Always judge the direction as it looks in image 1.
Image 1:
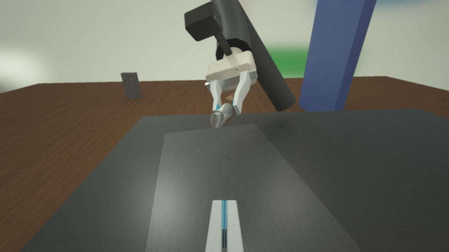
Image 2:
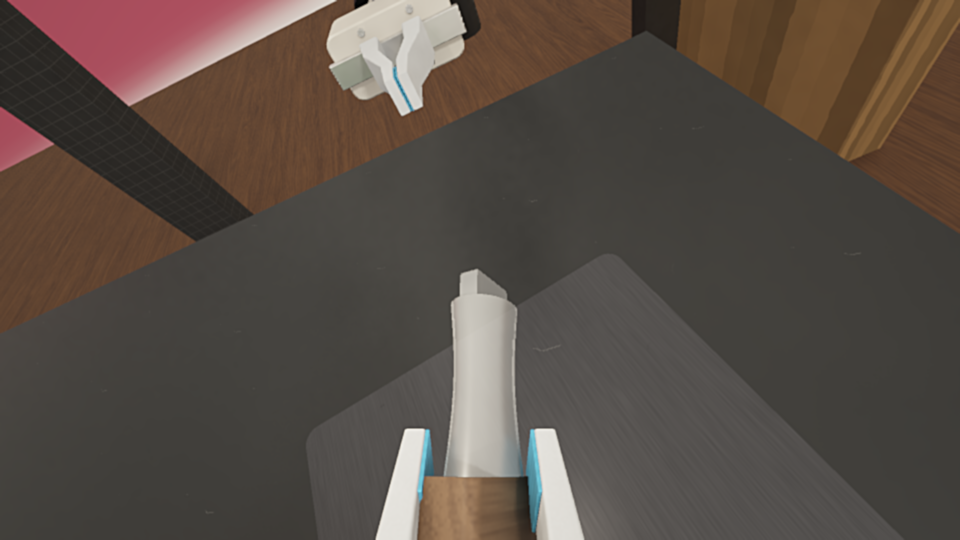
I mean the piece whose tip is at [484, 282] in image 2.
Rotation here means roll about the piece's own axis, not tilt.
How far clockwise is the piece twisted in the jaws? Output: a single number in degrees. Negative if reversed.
31
